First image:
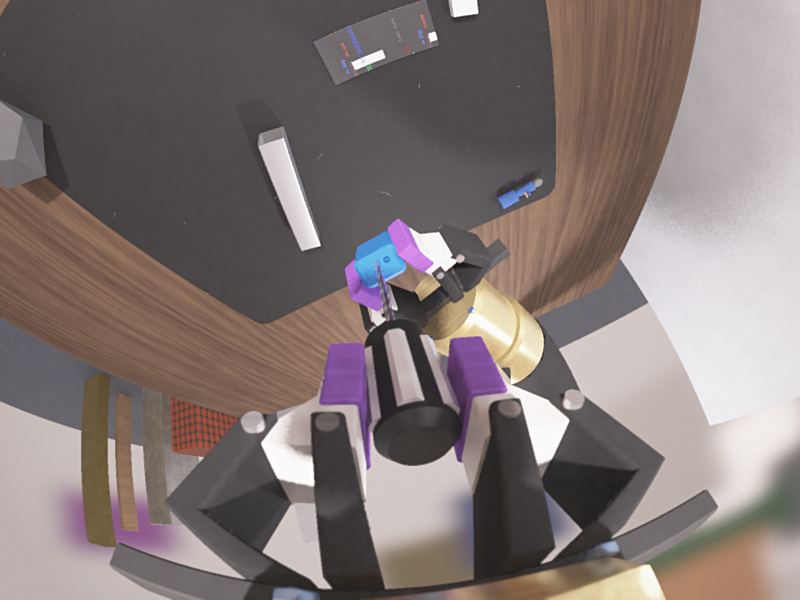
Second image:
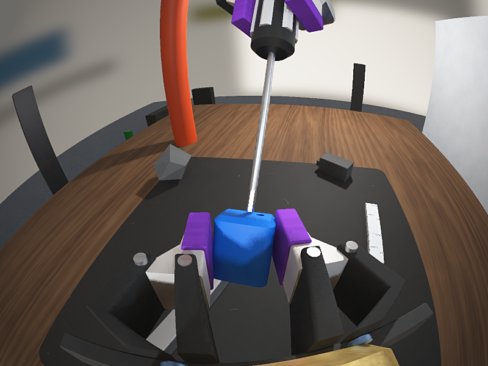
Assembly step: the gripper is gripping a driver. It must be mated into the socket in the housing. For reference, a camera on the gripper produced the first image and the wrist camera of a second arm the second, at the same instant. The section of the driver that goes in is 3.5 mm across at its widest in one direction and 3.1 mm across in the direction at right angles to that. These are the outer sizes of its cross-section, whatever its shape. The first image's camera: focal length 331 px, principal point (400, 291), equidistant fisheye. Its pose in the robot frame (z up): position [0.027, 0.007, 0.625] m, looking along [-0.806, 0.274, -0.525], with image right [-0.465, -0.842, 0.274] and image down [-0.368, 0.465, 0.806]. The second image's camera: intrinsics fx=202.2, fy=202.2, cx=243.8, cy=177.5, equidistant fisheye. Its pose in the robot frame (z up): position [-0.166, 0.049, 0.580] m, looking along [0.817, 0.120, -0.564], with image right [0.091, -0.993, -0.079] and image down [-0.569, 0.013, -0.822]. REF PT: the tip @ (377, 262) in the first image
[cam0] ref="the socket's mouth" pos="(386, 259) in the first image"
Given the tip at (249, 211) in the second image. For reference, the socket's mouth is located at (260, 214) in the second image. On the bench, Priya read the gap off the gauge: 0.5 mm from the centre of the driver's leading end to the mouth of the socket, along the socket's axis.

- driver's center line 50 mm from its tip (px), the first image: (387, 307)
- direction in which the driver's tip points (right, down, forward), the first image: [-0.14, -0.43, 0.89]
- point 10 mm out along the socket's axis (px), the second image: (262, 192)
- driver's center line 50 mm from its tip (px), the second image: (265, 100)
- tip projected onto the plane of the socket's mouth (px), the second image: (249, 212)
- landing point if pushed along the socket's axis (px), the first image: (377, 261)

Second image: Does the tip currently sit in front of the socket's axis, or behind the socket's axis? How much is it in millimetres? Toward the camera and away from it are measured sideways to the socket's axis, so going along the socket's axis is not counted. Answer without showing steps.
behind, 2.1 mm

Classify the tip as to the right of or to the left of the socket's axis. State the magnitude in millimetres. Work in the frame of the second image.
left, 4.8 mm

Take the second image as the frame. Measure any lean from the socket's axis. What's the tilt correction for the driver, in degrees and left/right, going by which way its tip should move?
3° right

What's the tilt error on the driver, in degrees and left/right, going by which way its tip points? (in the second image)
3° left

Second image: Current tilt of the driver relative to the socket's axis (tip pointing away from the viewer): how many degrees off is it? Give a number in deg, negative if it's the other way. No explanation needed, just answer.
3

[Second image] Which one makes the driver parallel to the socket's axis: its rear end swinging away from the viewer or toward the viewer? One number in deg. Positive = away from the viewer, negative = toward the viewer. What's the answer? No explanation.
3

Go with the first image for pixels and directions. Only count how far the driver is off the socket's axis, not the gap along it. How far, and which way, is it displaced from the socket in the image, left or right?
5.1 mm left

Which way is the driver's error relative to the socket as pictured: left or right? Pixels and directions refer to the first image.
Left
